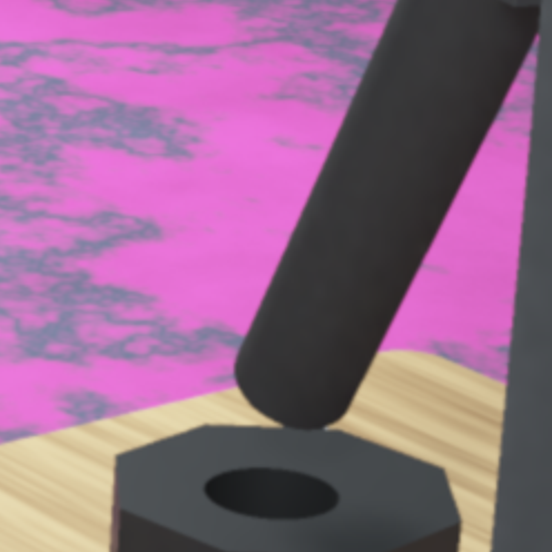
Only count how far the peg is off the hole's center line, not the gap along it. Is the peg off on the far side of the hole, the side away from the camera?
Yes
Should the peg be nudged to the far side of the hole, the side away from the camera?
No
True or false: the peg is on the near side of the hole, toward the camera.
False
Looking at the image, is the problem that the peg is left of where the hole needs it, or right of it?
It's right of it.
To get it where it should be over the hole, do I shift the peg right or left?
left
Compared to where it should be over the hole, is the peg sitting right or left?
right
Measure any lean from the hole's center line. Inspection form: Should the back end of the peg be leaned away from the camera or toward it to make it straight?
The back end should be leaned 28.2° away from the camera.
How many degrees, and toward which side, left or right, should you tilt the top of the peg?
14.2 degrees, left
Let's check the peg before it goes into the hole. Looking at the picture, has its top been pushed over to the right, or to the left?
Right
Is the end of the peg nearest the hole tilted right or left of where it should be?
left
